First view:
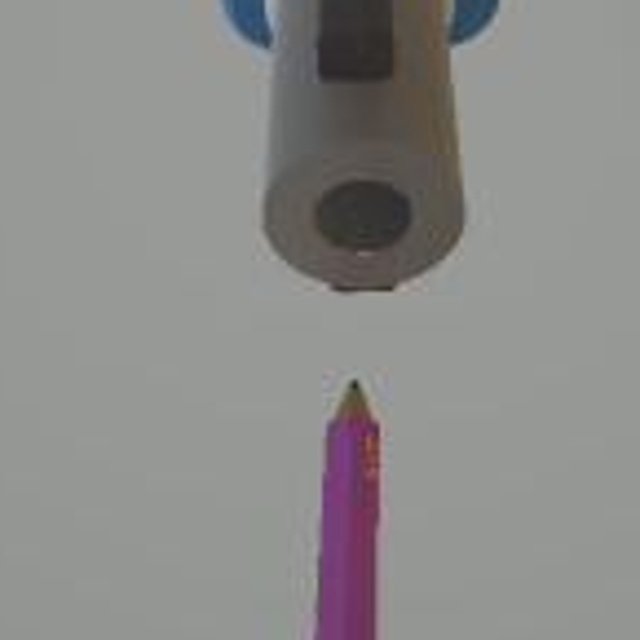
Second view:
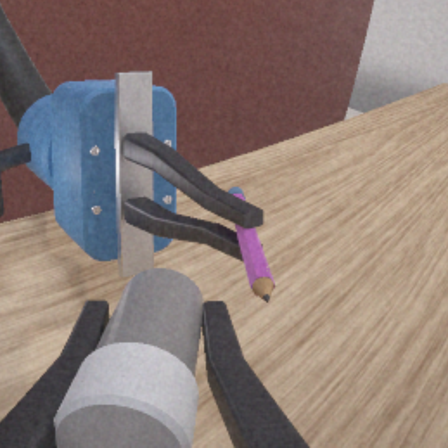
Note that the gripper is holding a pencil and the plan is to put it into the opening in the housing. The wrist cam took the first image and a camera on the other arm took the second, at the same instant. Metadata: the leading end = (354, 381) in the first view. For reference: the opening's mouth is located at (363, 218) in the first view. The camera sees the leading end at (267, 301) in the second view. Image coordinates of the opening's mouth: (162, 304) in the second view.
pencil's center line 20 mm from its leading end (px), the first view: (351, 489)
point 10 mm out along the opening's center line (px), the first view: (364, 276)
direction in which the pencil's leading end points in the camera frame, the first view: [0.03, -0.52, 0.86]
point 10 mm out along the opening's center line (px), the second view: (166, 290)
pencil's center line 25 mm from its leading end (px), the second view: (257, 267)
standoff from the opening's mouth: 0.2 mm
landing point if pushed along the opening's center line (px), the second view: (267, 301)
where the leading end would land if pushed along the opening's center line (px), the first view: (354, 380)
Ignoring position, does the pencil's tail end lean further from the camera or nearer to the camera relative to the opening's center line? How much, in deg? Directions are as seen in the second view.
1° nearer
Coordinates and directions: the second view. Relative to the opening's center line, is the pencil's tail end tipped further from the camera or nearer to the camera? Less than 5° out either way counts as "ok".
ok
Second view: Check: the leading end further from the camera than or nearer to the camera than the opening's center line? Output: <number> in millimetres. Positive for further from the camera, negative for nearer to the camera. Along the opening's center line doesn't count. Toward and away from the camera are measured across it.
-3.8
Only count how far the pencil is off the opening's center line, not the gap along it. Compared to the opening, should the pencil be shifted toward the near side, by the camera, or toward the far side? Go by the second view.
Toward the far side, 3.8 mm.
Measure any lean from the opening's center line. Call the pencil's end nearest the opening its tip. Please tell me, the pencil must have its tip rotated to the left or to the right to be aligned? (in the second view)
To the left.
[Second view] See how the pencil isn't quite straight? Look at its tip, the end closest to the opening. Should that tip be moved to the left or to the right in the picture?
Left
